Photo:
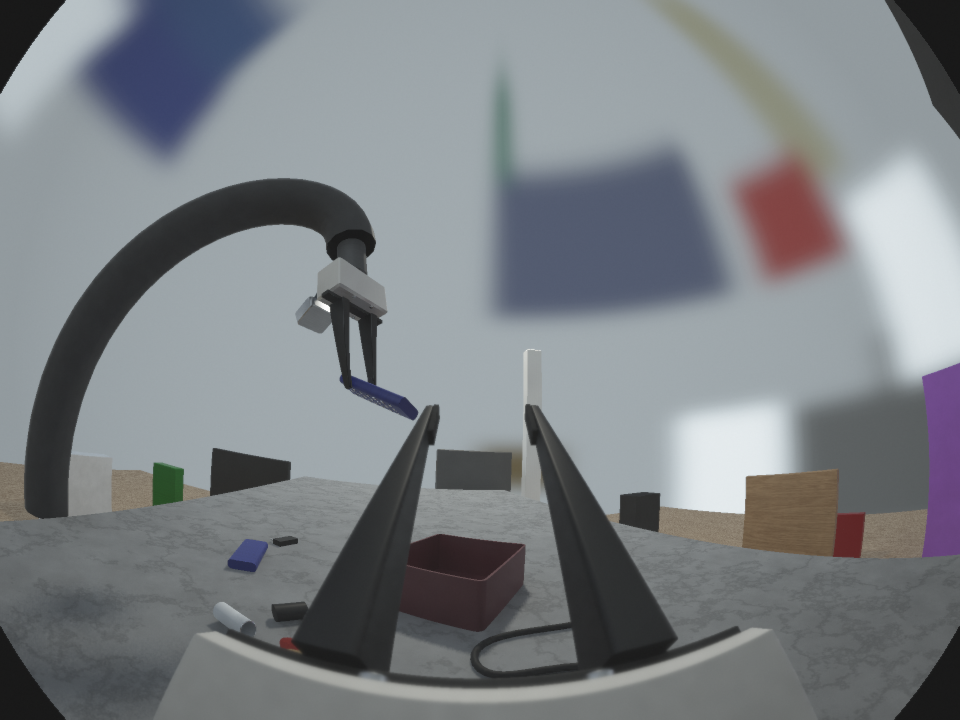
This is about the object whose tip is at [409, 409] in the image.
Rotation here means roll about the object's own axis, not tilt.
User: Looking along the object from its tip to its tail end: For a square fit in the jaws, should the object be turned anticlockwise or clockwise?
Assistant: anticlockwise
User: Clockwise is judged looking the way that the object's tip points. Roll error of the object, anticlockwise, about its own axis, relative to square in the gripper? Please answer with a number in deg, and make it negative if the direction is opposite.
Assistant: +20
